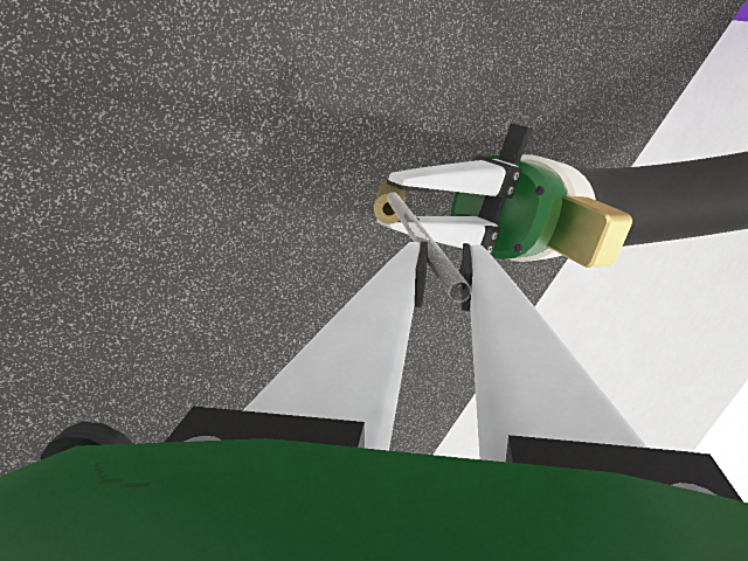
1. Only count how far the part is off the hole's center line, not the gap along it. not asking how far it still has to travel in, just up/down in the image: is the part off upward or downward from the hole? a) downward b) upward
b
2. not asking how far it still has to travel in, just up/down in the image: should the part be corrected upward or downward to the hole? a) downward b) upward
a
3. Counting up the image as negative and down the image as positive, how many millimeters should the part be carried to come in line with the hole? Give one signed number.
+4.7 mm
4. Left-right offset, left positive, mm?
-1.3 mm
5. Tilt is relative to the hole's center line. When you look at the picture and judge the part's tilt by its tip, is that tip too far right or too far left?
The tip is too far left.
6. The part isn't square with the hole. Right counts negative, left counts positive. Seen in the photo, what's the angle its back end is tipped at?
-9°
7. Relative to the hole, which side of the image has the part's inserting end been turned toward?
Left
